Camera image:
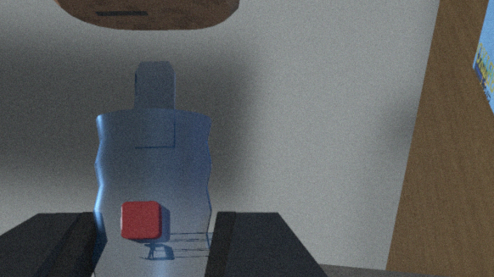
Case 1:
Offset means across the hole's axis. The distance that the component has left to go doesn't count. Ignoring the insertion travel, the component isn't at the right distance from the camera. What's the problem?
It's too far from the camera.
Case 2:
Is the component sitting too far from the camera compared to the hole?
Yes
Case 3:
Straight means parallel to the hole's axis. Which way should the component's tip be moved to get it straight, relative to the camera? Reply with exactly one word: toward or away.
toward
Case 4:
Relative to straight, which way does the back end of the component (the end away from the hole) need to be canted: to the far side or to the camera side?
Far side
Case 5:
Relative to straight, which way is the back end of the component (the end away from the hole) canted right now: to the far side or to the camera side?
Camera side
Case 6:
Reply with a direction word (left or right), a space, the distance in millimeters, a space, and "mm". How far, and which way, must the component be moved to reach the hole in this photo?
left 3 mm
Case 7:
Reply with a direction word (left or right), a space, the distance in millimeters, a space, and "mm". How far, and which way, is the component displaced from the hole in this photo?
right 3 mm
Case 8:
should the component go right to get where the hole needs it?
no
